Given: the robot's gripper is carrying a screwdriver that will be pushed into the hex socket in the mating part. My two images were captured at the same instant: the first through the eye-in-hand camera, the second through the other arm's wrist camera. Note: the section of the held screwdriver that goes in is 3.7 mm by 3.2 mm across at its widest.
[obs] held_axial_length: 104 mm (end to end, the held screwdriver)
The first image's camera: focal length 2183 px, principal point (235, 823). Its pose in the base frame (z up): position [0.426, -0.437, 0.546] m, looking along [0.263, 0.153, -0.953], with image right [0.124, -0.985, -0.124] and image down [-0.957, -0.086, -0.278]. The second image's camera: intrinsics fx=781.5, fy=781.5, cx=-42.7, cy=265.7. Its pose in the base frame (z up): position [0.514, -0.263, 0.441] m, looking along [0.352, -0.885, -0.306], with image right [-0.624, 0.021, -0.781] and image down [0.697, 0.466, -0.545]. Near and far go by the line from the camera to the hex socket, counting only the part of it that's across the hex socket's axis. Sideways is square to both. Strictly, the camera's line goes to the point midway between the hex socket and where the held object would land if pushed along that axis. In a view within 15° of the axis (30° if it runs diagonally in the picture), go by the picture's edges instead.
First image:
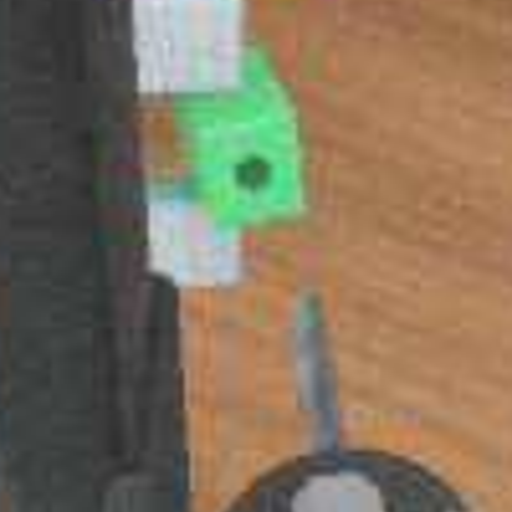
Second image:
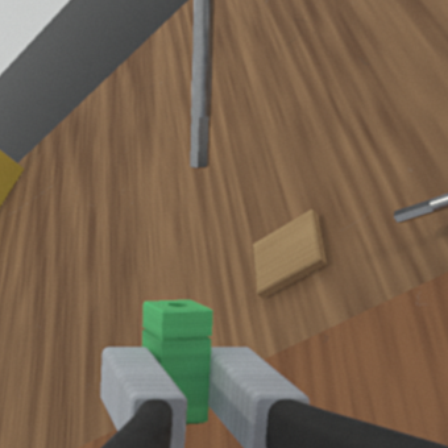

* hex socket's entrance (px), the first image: (253, 173)
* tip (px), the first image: (305, 311)
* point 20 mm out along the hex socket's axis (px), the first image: (286, 244)
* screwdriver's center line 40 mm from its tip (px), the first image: (331, 485)
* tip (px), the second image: (199, 166)
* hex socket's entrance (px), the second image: (177, 304)
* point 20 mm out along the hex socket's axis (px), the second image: (181, 206)
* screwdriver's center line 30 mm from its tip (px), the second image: (204, 7)
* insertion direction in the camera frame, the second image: [0.01, 0.99, 0.16]
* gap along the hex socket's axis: 28 mm
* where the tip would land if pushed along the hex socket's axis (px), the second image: (193, 304)
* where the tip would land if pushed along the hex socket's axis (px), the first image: (258, 207)
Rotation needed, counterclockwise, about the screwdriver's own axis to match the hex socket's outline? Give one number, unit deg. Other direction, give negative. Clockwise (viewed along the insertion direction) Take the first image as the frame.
8
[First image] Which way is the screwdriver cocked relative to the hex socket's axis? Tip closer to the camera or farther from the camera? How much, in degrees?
farther, 6°
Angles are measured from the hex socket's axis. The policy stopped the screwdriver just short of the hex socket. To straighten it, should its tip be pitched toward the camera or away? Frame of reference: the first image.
Its tip should be pitched toward the camera.
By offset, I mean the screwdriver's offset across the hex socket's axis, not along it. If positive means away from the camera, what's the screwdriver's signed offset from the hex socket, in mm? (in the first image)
+3 mm
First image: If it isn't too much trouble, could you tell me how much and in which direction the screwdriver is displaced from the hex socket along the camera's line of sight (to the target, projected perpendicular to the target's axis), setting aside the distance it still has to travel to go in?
3 mm away from the camera
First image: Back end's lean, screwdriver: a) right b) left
b
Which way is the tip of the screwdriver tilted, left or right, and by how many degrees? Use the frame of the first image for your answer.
Right, 5 degrees
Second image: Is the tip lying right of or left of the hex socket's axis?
right
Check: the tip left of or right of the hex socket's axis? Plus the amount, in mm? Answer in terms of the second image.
right, 3 mm
